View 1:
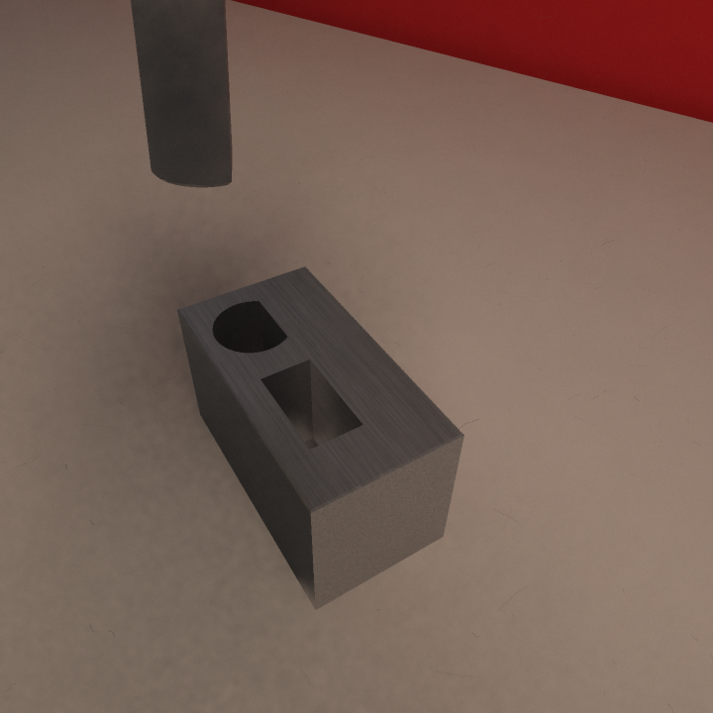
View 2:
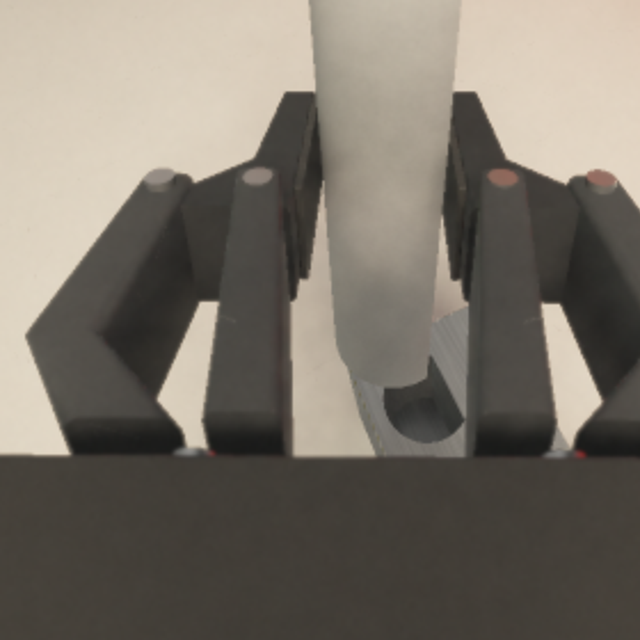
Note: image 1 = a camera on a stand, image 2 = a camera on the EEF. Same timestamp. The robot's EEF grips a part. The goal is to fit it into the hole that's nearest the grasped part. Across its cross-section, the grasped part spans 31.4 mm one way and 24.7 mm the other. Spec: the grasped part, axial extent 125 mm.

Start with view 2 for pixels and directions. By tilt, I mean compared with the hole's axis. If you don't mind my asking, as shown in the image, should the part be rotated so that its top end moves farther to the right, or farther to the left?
Its top end should move 4° farther to the left.

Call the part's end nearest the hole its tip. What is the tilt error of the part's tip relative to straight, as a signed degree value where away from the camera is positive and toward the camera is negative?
-8°

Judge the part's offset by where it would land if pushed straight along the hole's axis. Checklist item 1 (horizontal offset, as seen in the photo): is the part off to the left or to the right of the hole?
Left

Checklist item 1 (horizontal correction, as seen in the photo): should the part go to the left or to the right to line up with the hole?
Right

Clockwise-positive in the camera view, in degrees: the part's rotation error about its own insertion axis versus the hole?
24°

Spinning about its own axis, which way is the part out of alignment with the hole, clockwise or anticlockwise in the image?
It's out clockwise.

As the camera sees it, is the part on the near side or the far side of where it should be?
the near side

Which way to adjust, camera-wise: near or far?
Far.

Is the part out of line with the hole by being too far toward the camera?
Yes
